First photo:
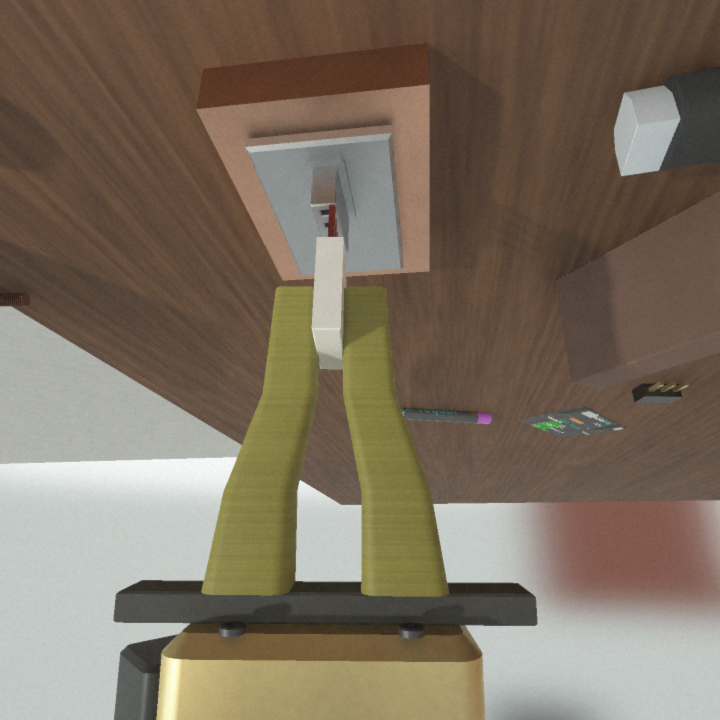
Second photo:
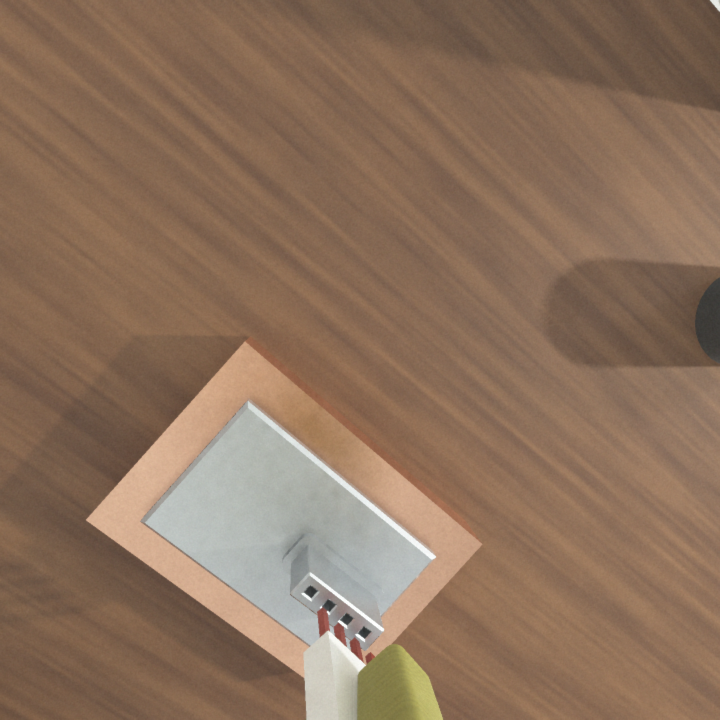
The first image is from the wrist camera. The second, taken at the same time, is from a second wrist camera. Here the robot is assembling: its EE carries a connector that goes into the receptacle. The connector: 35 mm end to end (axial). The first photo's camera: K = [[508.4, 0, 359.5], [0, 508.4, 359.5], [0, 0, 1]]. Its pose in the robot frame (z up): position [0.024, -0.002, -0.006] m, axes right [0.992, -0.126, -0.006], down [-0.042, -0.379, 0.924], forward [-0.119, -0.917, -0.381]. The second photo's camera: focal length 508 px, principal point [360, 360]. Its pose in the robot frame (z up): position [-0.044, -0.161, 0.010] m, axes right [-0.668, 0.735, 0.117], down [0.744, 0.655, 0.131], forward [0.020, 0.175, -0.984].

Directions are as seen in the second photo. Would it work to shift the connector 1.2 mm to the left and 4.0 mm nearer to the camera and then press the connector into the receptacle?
No. Turn the connector 7 deg anticlockwise, as seen from its rear end. Then make that move, and push it straight in.
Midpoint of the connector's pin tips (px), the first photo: [334, 226]
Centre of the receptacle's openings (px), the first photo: [330, 231]
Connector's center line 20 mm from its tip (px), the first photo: [331, 293]
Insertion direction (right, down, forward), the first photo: [0.01, -0.92, 0.38]
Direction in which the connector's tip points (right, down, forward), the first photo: [0.01, -0.91, 0.41]
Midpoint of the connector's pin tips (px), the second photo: [346, 634]
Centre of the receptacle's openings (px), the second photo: [337, 613]
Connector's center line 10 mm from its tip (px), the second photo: [352, 670]
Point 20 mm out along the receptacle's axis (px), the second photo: [346, 685]
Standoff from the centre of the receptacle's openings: 1.5 mm
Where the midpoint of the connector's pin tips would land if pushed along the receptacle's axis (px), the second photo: [345, 629]
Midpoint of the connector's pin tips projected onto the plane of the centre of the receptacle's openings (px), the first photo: [334, 222]
